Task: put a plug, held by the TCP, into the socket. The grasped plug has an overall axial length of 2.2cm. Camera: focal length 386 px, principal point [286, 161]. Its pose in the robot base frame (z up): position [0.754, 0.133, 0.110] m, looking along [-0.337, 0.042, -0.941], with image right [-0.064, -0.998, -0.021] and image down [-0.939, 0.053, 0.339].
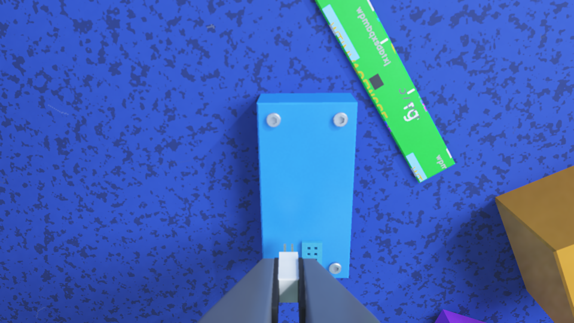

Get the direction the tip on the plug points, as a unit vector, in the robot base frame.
[0.00, 0.02, -1.00]

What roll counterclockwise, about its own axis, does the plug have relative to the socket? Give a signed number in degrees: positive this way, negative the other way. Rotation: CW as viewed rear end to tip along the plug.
-0.6

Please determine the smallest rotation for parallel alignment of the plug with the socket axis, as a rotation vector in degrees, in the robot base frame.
[-1, 0, 0]

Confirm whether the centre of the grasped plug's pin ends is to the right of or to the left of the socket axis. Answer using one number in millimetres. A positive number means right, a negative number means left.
-8.5

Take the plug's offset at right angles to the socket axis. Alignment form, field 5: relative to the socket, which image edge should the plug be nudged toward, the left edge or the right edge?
Right edge

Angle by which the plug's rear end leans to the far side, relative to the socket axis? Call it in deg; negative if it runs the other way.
-0.1

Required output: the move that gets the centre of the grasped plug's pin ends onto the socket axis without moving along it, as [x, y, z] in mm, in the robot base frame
[-5.9, -8.3, 0.0]

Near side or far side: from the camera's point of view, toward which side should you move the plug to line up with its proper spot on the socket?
Far side

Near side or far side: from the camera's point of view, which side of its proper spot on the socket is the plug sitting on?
Near side

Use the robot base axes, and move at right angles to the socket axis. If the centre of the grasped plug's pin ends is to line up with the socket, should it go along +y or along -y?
-y
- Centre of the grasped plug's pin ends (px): [288, 250]
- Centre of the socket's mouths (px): [312, 254]
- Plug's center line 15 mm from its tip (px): [288, 277]
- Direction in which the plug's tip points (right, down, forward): [0.00, -0.34, 0.94]
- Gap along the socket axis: 6.1 mm
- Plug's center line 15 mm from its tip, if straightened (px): [287, 277]
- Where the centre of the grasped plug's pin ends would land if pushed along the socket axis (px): [288, 241]
